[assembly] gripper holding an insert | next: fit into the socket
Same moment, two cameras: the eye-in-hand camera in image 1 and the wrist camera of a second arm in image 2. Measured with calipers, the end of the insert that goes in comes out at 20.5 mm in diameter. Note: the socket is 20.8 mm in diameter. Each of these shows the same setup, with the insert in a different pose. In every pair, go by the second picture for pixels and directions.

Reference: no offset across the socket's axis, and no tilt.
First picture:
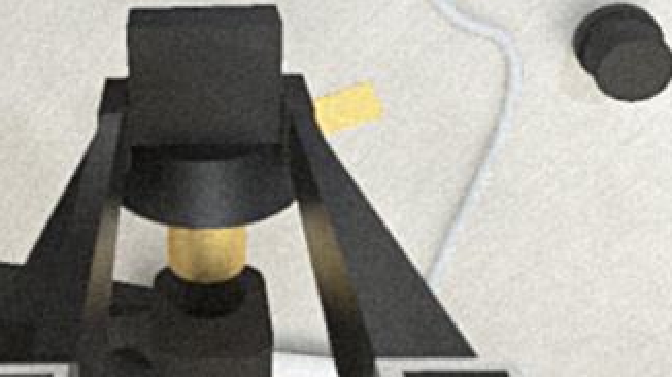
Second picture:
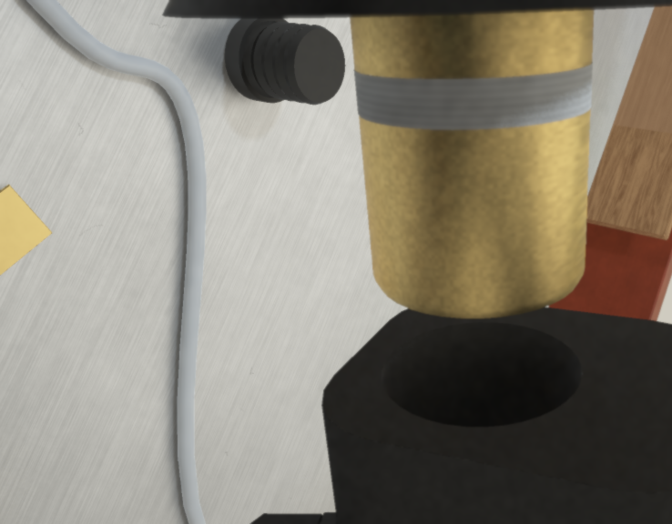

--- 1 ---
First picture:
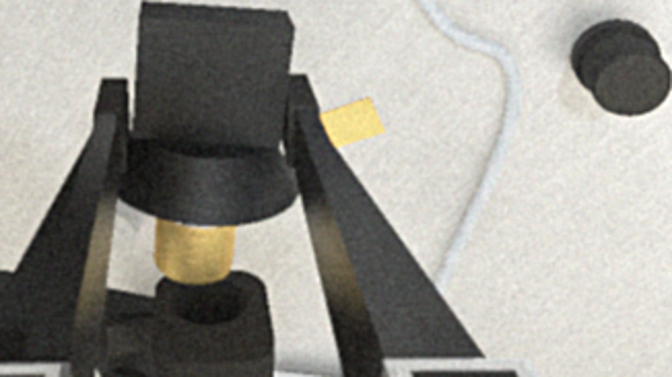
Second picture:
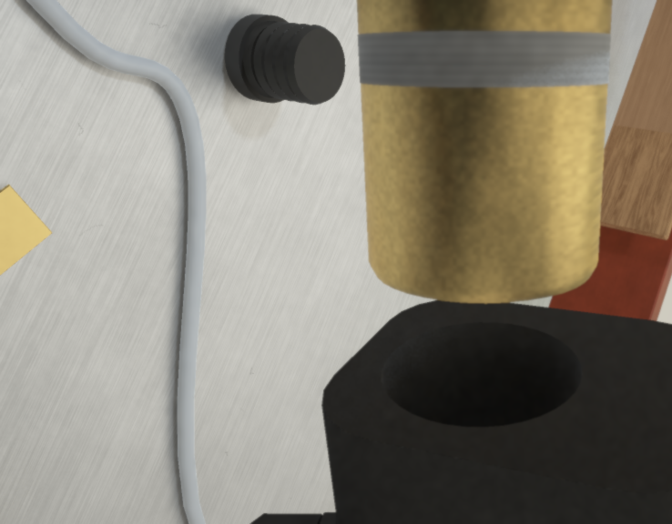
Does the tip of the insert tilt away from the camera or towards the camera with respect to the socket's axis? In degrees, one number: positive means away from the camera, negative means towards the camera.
-5

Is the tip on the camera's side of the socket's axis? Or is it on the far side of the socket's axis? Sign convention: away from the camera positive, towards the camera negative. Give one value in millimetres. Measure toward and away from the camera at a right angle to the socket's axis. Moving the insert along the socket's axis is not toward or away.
-4.4
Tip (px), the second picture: (482, 266)
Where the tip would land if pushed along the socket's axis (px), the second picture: (486, 390)
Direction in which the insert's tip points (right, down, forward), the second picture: [0.00, 0.96, 0.29]
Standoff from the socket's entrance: 13.3 mm

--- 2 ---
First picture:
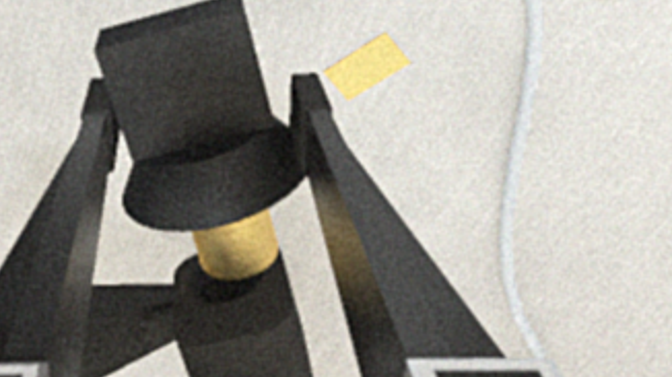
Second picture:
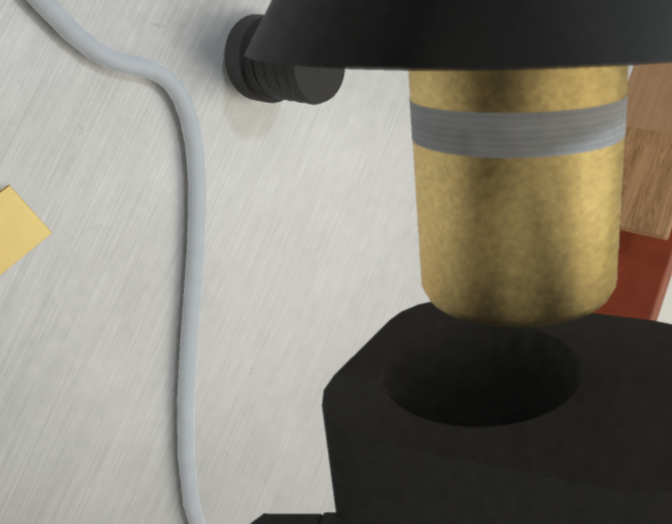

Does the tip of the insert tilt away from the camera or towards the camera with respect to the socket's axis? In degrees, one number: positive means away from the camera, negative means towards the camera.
0

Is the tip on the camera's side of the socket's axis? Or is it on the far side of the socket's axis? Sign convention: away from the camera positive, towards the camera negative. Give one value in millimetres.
+4.8
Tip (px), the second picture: (517, 284)
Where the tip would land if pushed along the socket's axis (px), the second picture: (518, 344)
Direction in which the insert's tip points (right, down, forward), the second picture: [0.03, 0.93, 0.38]
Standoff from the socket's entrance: 7.3 mm

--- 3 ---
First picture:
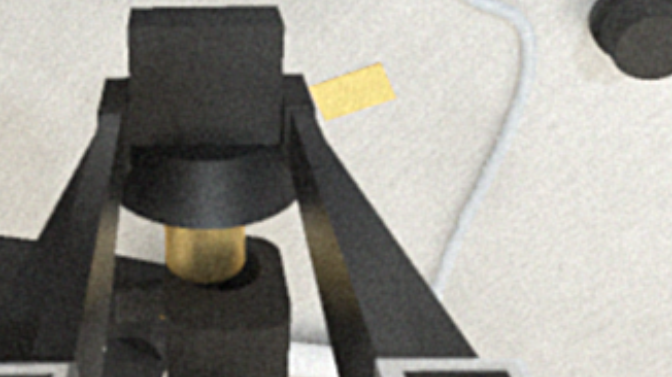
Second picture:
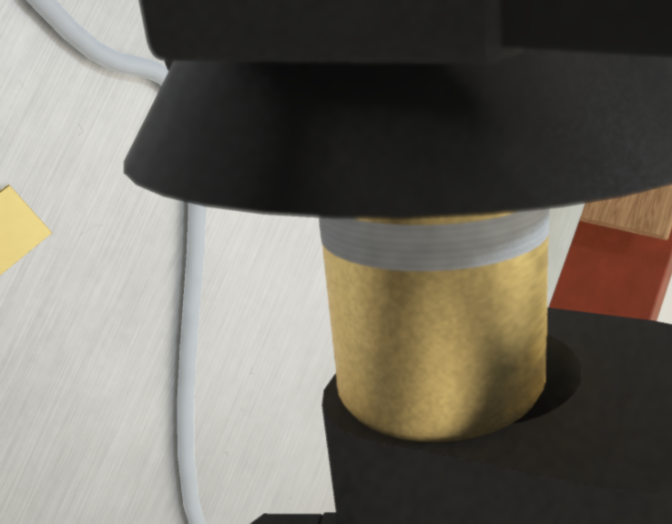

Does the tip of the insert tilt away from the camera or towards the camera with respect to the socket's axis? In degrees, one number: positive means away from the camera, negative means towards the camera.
-1

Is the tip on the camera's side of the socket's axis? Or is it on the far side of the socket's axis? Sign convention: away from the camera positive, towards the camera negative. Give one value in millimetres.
-3.0
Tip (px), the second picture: (442, 382)
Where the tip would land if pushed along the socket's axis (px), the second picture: (442, 384)
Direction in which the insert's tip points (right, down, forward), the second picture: [0.02, 0.93, 0.37]
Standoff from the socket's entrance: 0.3 mm

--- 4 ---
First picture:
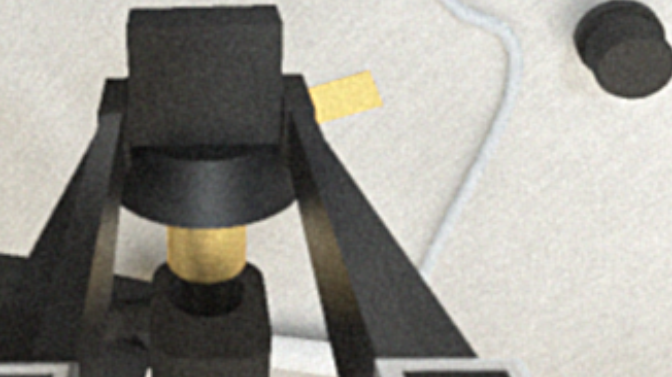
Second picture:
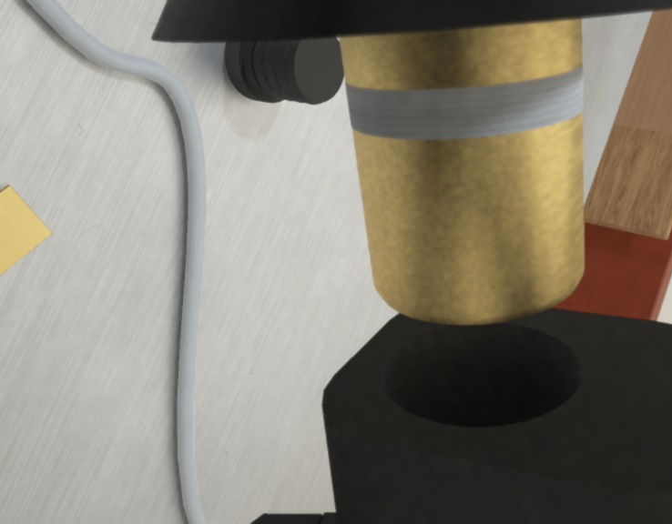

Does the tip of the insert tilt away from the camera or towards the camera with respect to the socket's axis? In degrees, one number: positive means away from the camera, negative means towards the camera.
+1

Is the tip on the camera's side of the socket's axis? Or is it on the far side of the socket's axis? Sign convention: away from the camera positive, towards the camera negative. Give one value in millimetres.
0.0
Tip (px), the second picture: (478, 278)
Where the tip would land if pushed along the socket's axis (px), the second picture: (481, 367)
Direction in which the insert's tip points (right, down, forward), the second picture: [0.07, 0.92, 0.38]
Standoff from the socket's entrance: 10.2 mm

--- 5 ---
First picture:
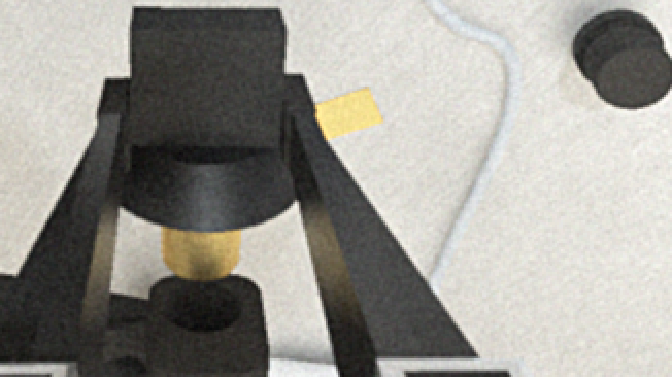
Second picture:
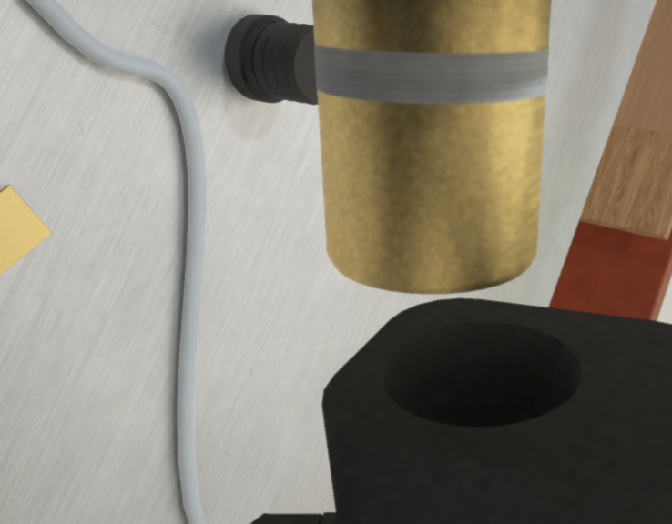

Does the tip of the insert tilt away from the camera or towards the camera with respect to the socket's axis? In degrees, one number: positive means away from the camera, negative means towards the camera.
-1

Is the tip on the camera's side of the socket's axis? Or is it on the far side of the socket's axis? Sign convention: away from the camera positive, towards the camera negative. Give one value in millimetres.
+1.4
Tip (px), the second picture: (432, 255)
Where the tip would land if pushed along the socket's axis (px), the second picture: (438, 362)
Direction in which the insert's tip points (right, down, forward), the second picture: [-0.02, 0.93, 0.36]
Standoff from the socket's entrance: 12.3 mm
